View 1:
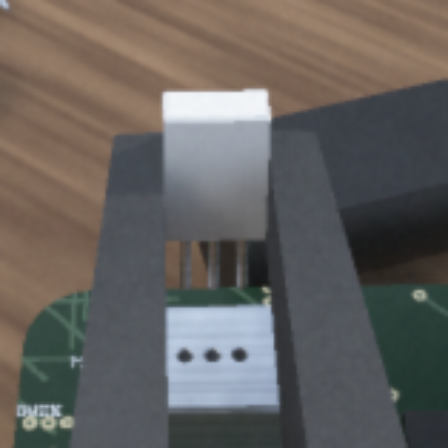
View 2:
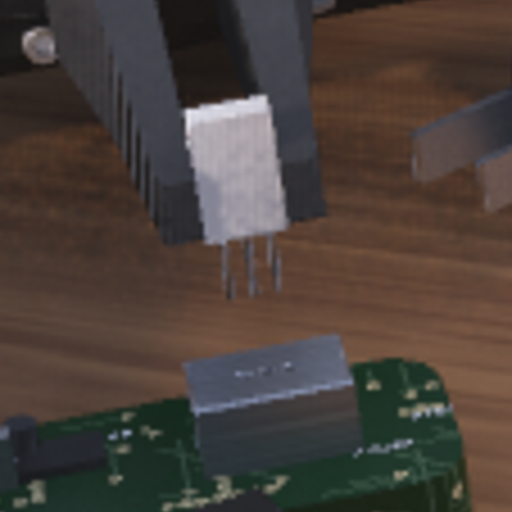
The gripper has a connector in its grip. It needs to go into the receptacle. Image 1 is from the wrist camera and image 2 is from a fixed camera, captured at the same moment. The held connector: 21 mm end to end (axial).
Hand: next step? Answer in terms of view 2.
It's lined up and straight, so push it straight in.
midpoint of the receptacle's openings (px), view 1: (212,354)
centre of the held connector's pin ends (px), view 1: (213,285)
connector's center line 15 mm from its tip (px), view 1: (215,159)
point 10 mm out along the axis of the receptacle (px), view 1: (213,278)
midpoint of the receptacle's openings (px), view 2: (267,370)
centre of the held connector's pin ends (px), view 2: (255,293)
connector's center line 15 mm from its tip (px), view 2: (234,162)
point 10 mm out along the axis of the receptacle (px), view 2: (253,284)
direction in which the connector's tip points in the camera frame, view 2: [0.13, 0.95, 0.29]
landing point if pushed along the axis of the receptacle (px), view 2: (267,370)
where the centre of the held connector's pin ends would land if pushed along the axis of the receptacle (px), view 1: (212,353)
